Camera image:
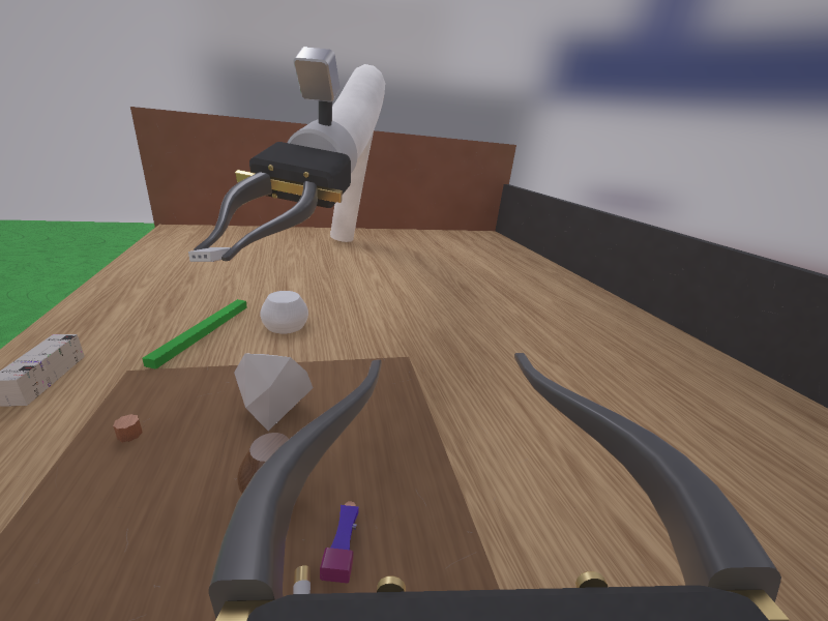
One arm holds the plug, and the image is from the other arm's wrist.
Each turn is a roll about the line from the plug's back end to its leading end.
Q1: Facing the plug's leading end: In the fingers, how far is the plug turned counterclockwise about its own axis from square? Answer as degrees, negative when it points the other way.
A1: 12
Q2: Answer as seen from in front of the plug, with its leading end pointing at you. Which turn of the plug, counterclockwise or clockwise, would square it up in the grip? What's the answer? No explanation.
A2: clockwise
